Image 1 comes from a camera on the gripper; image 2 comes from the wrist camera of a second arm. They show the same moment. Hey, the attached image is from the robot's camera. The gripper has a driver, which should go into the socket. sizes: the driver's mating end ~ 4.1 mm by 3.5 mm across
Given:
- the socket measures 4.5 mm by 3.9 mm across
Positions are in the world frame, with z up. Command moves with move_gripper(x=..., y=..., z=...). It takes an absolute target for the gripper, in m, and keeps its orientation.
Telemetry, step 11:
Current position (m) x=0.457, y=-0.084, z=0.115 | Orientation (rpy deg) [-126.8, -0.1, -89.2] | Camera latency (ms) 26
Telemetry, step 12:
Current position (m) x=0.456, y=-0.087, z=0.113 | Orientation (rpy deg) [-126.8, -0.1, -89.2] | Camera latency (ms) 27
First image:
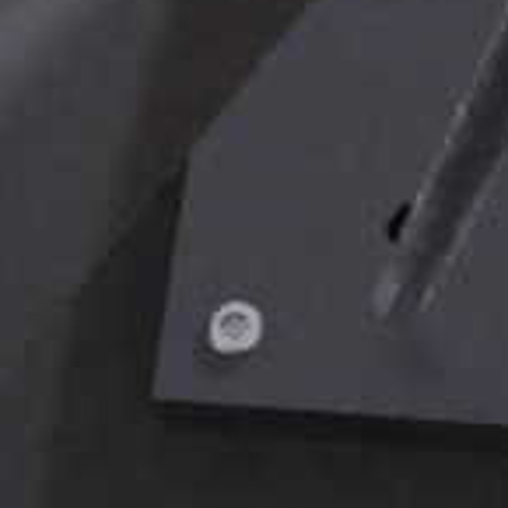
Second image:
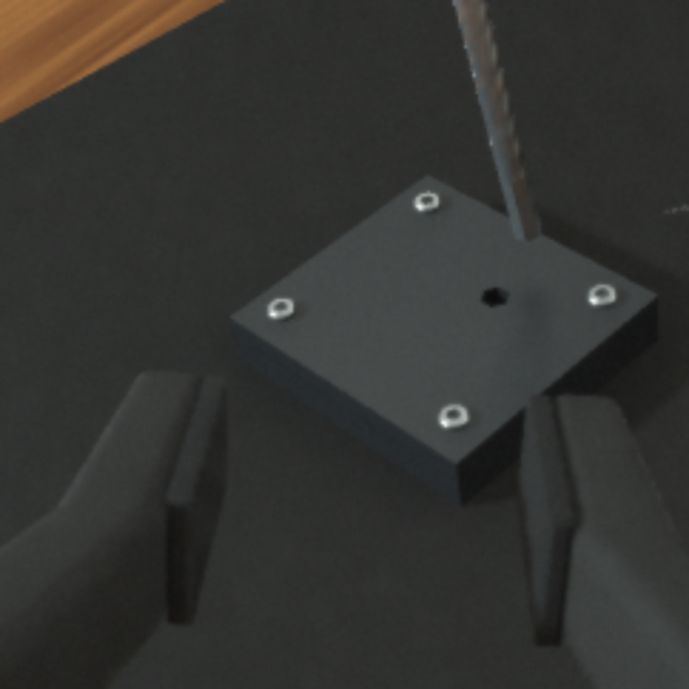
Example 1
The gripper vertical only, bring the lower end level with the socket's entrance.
move_gripper(x=0.456, y=-0.087, z=0.107)
